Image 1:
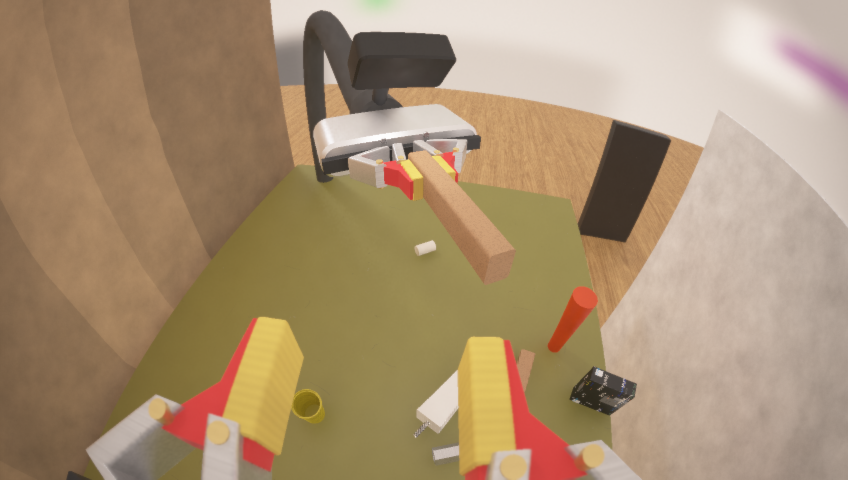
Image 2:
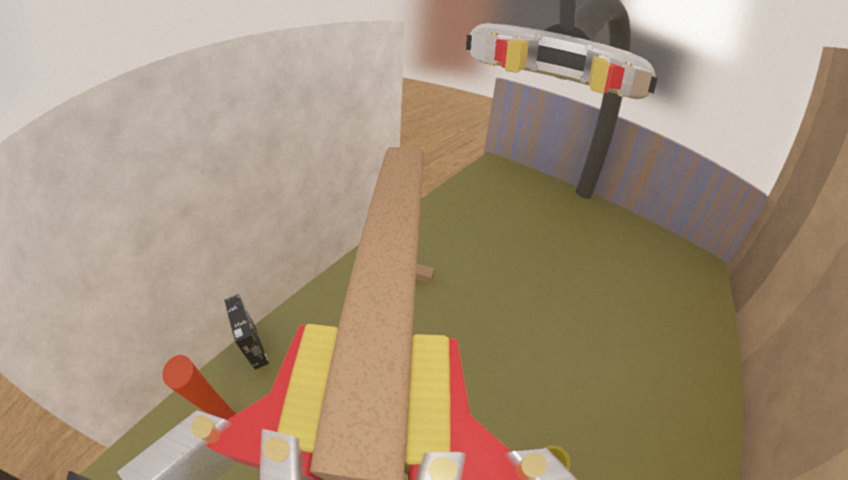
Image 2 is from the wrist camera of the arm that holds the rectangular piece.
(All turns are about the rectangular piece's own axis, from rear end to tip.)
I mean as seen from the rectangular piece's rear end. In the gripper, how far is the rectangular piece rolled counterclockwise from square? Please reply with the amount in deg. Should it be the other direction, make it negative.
0
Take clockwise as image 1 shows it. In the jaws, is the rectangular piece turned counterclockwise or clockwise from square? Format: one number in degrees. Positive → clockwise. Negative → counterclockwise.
0
